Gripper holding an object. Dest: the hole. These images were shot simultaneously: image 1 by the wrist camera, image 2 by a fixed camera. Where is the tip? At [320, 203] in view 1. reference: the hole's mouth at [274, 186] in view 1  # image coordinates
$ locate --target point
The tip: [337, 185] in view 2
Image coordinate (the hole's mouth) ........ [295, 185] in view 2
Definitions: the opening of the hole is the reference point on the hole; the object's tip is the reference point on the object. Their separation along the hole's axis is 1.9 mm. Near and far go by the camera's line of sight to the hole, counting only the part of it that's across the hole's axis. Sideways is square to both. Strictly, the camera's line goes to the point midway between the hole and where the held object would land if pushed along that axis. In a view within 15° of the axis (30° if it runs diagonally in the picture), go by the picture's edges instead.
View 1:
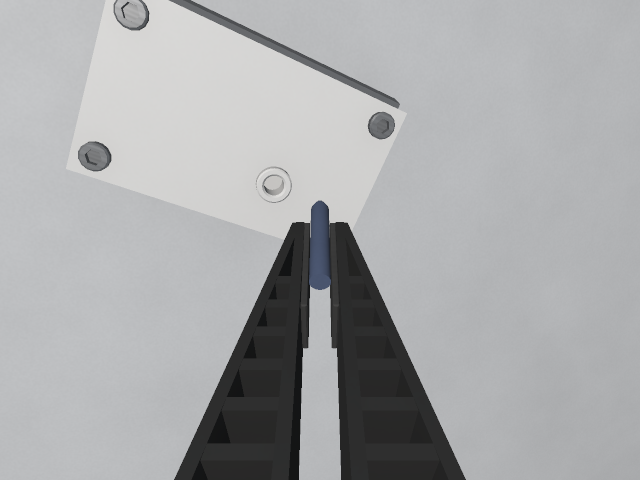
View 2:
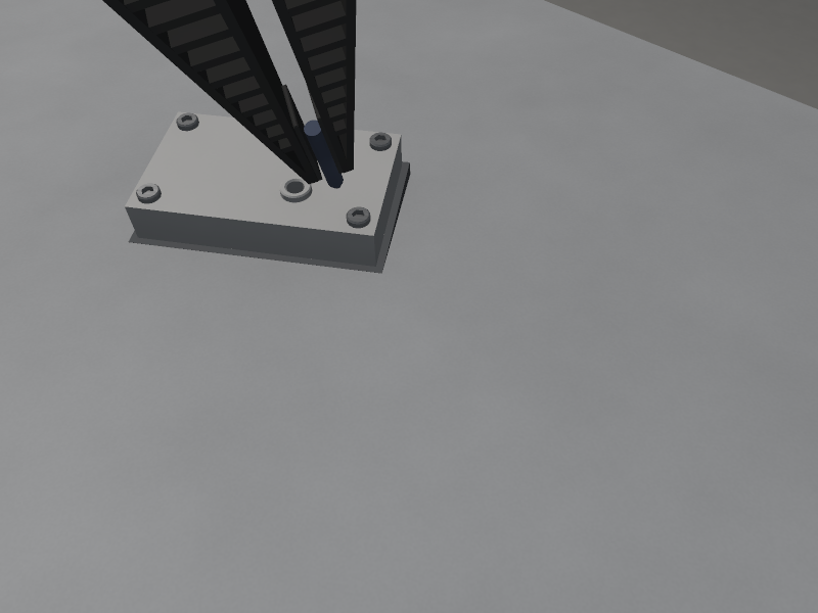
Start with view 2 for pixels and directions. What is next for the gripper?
Swing the object's tail end 9 degrees to the right and 17 degrees away from the viewer, pivoting on its tip. Shift the object 12.0 mm to the left and 4.1 mm away from the viewer. Then push it straight in.
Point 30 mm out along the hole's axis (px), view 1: [288, 227]
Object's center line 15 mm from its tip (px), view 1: [320, 239]
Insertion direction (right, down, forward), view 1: [-0.19, -0.38, 0.90]
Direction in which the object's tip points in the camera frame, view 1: [0.00, -0.62, 0.78]
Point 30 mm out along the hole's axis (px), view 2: [280, 100]
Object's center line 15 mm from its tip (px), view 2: [325, 158]
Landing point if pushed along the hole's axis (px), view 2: [337, 190]
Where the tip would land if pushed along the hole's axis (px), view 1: [318, 201]
